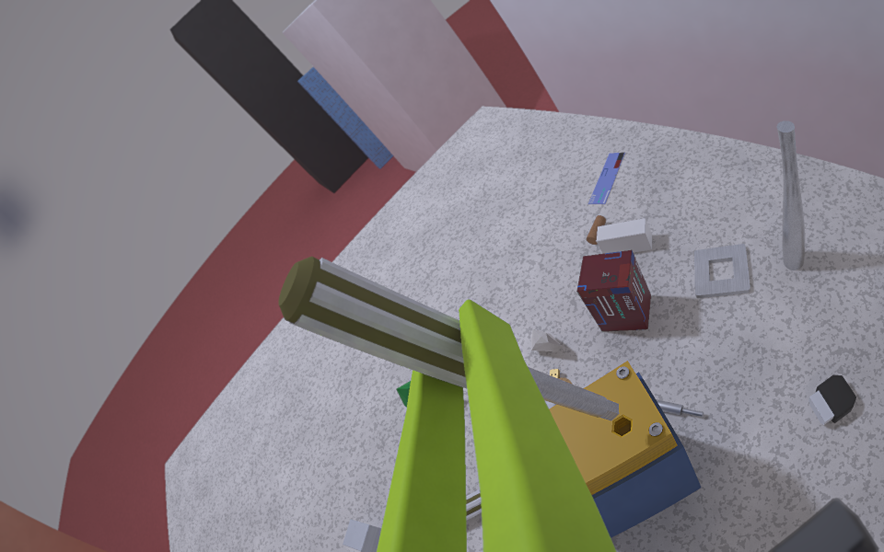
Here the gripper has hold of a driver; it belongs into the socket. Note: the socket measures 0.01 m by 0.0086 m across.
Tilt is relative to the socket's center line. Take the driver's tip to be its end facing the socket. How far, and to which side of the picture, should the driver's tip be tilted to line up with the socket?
18° to the left
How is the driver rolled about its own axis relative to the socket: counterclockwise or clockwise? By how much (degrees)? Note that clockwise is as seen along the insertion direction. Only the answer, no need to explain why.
4 deg counterclockwise
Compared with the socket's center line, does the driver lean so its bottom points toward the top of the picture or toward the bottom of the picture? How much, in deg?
3 deg up
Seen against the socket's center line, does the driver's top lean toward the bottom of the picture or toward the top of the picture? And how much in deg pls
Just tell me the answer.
3 deg down
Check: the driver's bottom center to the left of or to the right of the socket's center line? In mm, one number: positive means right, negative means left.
1
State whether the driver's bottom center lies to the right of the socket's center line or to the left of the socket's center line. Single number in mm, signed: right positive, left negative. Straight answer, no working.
1
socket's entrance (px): (622, 425)
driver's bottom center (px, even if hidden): (611, 411)
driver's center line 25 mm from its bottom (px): (578, 399)
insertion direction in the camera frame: [0.57, 0.58, 0.59]
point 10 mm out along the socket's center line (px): (616, 419)
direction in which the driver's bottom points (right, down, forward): [0.79, 0.39, 0.47]
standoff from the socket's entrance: 22 mm
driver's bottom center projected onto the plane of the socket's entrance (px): (623, 426)
